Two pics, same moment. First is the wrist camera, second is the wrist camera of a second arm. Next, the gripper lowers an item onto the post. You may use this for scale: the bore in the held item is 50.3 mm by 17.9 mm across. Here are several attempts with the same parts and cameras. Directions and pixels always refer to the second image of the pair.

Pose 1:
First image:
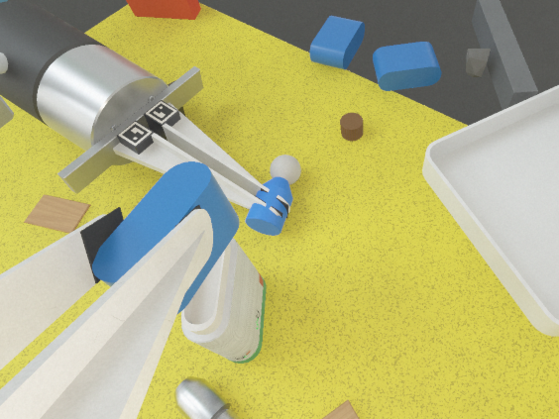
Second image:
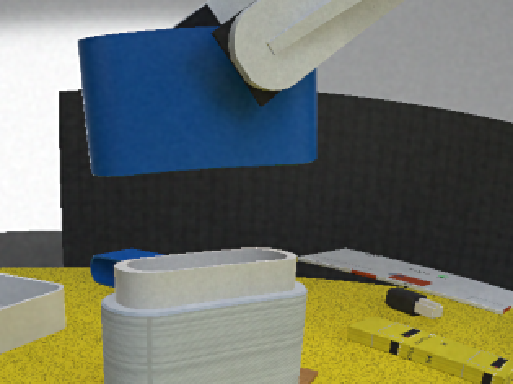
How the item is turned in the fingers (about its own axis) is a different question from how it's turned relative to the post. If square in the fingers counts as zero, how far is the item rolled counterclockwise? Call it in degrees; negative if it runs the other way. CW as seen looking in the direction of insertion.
-24.8
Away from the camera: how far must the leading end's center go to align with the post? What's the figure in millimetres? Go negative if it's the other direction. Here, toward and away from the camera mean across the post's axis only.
-3
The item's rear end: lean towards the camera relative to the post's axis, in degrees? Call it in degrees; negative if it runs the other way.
7.5
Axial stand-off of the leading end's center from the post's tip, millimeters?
24 mm

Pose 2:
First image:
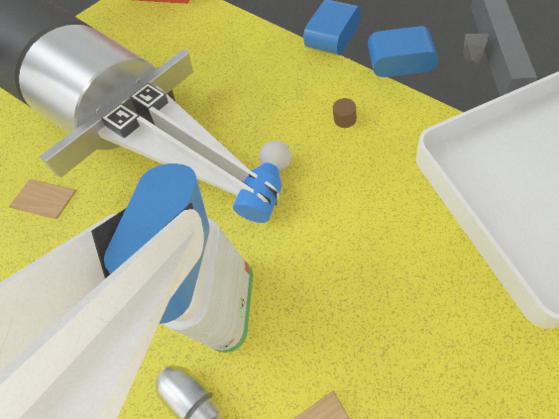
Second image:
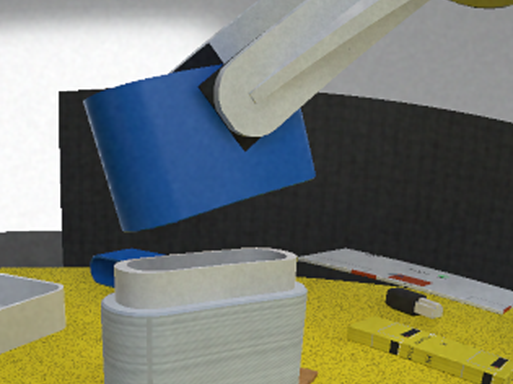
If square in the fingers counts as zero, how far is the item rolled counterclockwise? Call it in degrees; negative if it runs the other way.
0.9
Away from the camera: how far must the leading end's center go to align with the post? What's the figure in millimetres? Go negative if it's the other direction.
-6
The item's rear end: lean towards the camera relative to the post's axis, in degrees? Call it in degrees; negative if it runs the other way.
1.0
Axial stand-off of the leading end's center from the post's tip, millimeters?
14 mm

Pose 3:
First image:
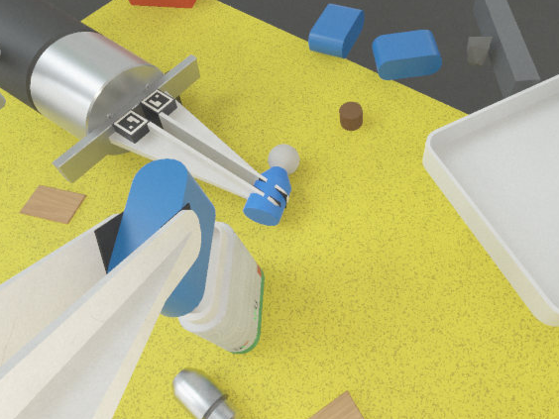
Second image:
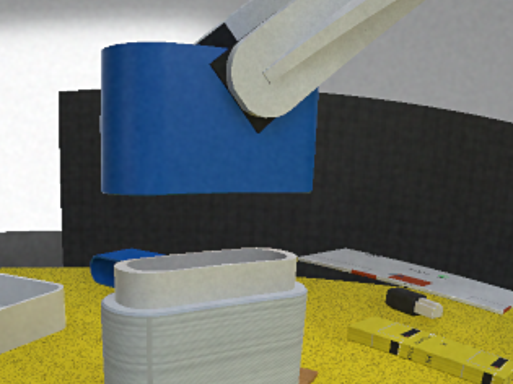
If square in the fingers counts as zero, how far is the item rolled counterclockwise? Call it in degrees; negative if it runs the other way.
0.0
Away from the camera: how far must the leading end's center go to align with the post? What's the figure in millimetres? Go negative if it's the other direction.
0
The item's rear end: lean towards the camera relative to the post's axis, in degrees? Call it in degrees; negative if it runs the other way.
0.0
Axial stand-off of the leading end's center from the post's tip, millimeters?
17 mm

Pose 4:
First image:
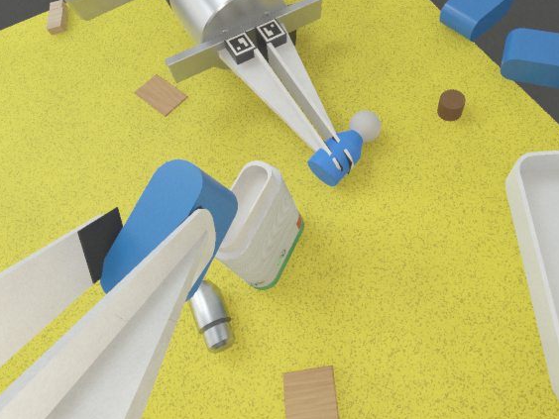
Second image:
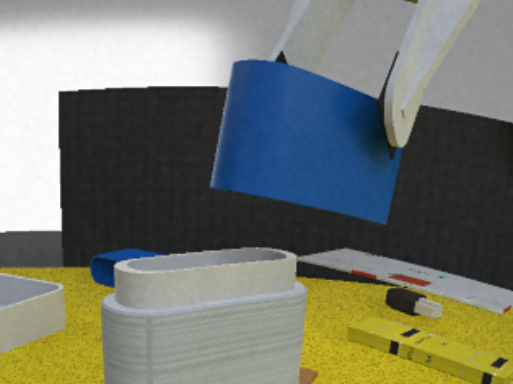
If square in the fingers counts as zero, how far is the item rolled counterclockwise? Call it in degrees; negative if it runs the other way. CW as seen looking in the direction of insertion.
-26.5
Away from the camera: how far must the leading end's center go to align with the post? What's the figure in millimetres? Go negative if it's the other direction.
-16
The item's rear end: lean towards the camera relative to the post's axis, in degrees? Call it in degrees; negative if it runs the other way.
-5.8
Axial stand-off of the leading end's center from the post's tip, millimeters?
13 mm

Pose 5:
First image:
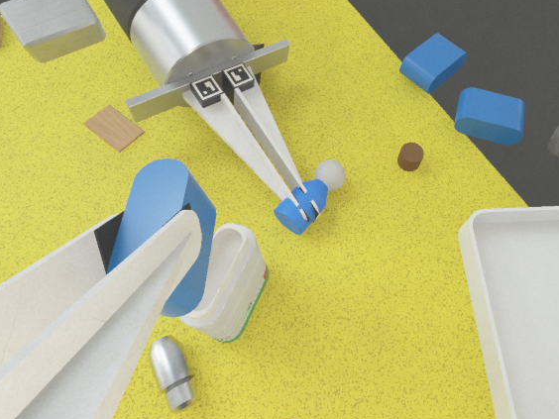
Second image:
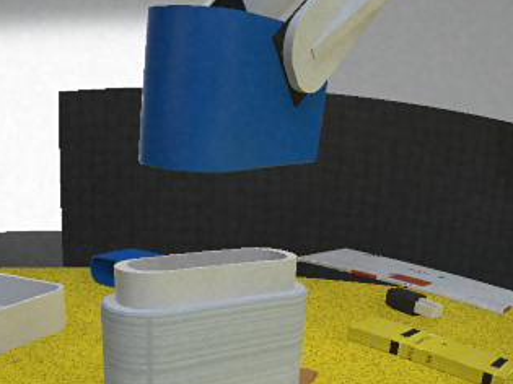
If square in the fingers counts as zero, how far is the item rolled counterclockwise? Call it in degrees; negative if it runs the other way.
-0.6
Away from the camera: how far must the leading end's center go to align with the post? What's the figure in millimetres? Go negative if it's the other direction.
3
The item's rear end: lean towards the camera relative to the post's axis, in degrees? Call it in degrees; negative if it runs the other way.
6.8
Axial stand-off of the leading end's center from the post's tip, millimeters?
25 mm

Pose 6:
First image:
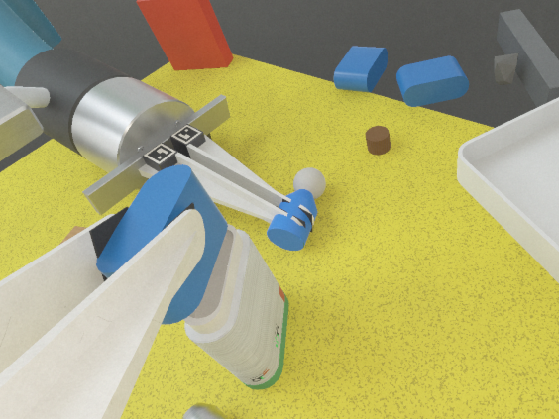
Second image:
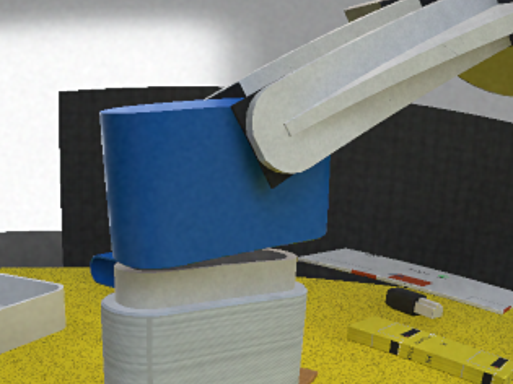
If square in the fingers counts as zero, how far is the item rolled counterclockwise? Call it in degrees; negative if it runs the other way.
-3.6
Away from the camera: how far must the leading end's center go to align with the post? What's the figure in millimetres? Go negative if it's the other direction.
4
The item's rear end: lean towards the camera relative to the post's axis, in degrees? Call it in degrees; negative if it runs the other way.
7.8
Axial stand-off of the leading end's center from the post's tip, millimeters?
6 mm
